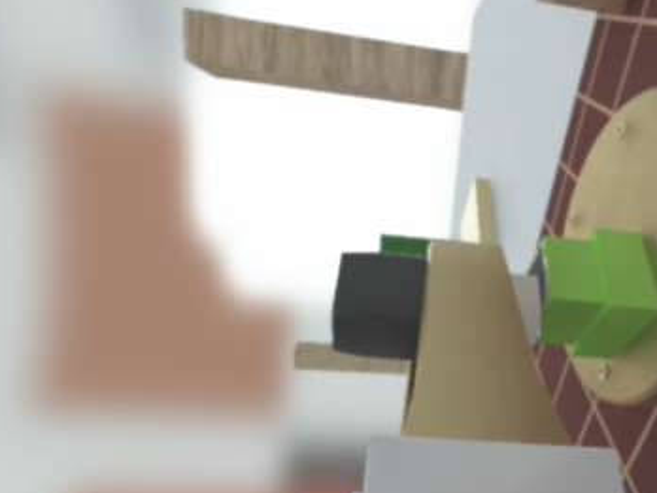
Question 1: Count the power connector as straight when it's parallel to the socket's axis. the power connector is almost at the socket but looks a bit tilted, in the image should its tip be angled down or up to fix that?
its tip should be angled up.
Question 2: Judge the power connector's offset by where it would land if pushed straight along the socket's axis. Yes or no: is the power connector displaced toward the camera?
Yes
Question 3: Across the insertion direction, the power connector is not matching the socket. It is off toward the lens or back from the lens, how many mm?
Toward the lens, 6 mm.
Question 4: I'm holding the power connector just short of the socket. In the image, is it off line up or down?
down
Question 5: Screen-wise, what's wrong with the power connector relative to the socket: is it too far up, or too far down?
It's too far down on the screen.
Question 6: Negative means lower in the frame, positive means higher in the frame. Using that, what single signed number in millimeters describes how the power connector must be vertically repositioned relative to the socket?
+7 mm
